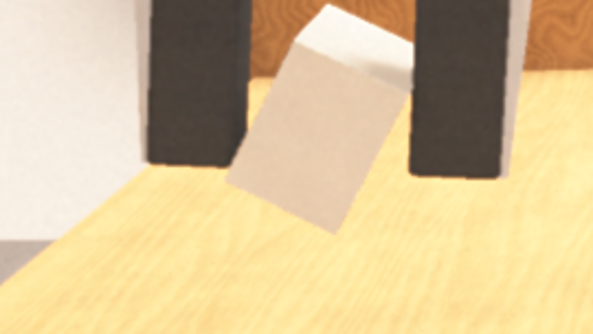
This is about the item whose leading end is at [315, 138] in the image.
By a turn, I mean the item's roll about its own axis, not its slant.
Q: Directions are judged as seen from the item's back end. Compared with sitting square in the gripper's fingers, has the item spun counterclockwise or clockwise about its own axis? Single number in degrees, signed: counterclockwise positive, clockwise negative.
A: 24
